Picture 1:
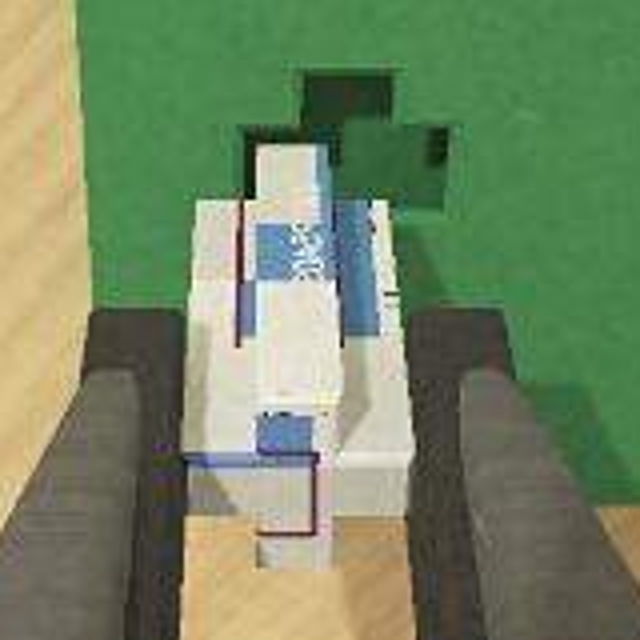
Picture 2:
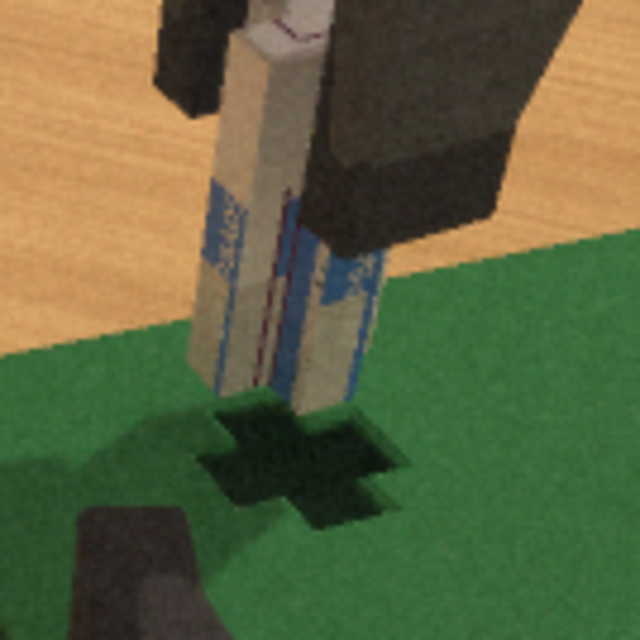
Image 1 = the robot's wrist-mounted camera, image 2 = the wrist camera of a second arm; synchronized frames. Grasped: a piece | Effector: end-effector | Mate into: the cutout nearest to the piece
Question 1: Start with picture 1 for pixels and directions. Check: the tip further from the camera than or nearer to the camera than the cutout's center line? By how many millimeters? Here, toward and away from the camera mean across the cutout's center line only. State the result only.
0.9 mm further

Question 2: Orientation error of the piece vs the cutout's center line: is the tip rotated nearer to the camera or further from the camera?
Nearer

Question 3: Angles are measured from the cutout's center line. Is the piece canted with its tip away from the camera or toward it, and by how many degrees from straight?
Tip toward the camera, 6°

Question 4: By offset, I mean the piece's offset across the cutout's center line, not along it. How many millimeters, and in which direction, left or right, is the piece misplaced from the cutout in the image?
5.1 mm, left

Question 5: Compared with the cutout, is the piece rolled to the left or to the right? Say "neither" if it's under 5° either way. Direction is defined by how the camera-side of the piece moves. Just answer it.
neither

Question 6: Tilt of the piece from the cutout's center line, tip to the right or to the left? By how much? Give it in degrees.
1° right
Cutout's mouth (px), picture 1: (345, 174)
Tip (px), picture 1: (291, 226)
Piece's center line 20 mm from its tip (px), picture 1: (294, 365)
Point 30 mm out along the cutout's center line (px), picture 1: (365, 342)
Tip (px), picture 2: (277, 361)
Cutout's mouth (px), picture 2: (298, 455)
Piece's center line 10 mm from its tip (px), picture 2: (292, 272)
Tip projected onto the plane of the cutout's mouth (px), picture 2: (258, 426)
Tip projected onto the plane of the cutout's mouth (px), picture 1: (289, 188)

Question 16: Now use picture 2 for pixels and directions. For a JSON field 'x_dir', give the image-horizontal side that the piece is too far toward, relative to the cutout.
left

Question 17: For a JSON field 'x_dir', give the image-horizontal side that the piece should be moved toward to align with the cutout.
right
